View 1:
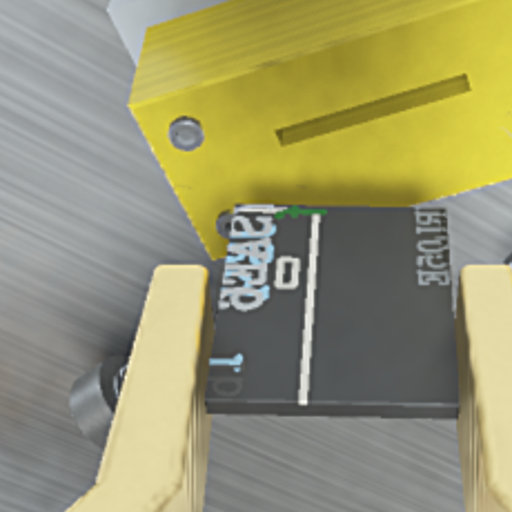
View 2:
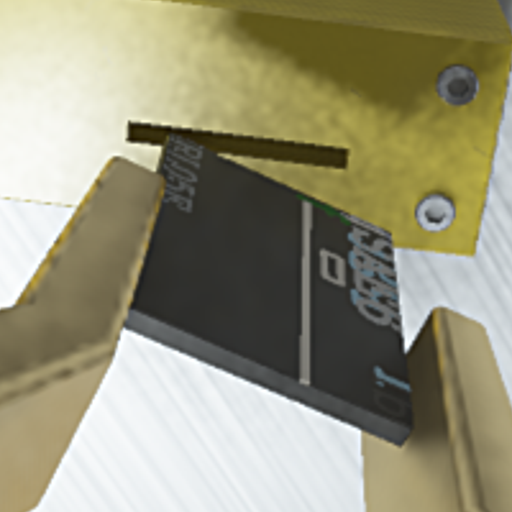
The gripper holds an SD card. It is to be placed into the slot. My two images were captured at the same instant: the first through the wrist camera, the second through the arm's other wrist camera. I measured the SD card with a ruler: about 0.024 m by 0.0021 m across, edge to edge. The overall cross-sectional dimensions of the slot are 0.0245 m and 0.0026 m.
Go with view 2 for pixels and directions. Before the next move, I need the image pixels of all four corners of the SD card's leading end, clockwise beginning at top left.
[170, 131], [391, 231], [381, 248], [161, 149]

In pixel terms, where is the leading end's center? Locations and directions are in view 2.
[277, 190]

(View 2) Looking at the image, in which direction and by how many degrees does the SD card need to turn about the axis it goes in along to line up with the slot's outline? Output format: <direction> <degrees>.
counterclockwise 19

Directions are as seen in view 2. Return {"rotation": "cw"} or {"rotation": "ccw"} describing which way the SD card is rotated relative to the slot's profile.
{"rotation": "cw"}

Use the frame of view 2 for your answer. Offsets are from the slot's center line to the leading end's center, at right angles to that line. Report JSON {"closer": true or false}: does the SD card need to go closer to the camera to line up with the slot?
{"closer": false}

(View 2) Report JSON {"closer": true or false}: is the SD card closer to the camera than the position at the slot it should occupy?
{"closer": true}

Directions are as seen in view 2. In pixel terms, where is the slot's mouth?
[237, 145]

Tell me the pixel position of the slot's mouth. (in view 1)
[371, 111]

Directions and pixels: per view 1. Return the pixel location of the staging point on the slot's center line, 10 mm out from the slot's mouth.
[372, 158]

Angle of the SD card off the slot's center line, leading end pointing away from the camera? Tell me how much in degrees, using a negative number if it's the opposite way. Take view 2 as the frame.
-2

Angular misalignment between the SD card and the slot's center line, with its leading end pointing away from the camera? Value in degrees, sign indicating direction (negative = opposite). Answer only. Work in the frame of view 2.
-2

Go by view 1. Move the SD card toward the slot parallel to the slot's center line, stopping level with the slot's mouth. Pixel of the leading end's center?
[340, 135]

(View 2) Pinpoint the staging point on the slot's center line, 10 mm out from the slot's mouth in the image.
[231, 181]

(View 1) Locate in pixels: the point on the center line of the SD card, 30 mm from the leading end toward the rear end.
[332, 395]

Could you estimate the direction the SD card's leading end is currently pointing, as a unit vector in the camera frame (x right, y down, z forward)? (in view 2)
[0.02, -0.36, 0.93]

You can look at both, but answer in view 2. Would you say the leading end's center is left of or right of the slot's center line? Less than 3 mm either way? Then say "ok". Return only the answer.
right

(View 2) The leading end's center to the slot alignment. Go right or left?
left

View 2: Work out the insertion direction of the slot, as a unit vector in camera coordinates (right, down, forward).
[0.03, -0.32, 0.95]

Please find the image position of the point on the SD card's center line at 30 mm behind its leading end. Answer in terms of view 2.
[267, 363]

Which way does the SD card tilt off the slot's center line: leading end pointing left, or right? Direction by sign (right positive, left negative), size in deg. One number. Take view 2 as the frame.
-1

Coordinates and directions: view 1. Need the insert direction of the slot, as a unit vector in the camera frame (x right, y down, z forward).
[0.01, -0.71, 0.70]

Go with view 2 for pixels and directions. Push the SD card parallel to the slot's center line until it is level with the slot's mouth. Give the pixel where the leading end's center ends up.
[282, 132]

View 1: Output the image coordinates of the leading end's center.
[340, 212]

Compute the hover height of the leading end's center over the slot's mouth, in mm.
15.7 mm

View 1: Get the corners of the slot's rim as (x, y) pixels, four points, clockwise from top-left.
[274, 130], [466, 73], [471, 91], [281, 146]
